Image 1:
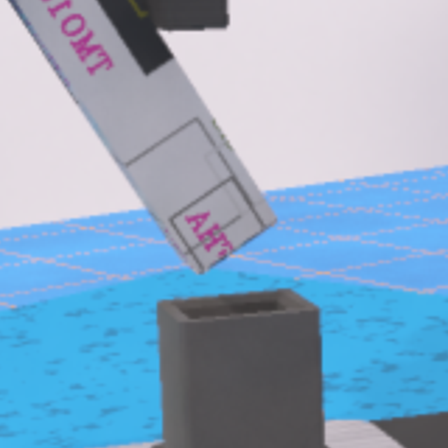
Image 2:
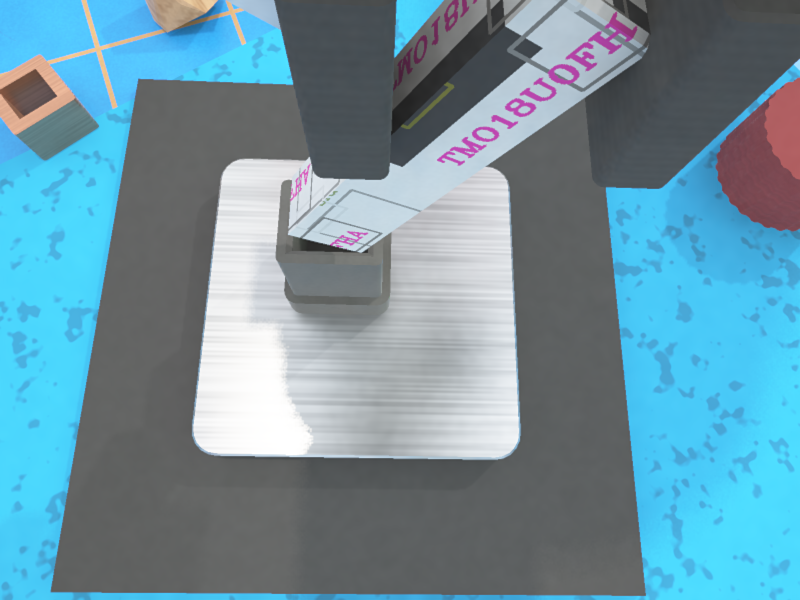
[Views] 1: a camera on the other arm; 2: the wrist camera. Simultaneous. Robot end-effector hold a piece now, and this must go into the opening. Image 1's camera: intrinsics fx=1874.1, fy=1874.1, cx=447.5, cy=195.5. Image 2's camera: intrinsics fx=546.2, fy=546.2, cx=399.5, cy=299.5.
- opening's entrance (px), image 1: [237, 304]
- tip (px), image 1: [230, 242]
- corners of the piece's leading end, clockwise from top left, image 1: [187, 260], [257, 212], [274, 224], [203, 274]
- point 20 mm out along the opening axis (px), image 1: [231, 172]
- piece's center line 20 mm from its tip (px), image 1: [160, 134]
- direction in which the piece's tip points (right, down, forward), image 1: [0.48, 0.81, 0.34]
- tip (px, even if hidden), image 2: [325, 217]
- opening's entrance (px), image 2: [331, 221]
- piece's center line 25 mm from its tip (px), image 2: [398, 152]
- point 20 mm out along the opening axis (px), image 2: [321, 172]
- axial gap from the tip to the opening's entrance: 9 mm
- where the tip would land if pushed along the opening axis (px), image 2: [329, 235]
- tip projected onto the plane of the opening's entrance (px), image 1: [233, 301]
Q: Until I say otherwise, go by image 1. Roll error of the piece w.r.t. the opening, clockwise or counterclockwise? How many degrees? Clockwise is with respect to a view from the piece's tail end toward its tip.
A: 0.0 degrees
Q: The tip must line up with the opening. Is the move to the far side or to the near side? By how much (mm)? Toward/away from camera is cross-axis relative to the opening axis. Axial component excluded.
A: 3 mm to the near side
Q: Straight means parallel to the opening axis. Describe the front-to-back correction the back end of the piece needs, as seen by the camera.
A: Leaning away from the camera
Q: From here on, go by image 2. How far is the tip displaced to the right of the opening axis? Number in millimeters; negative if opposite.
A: -1
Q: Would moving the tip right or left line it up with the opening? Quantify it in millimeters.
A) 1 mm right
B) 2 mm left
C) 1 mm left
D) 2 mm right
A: A
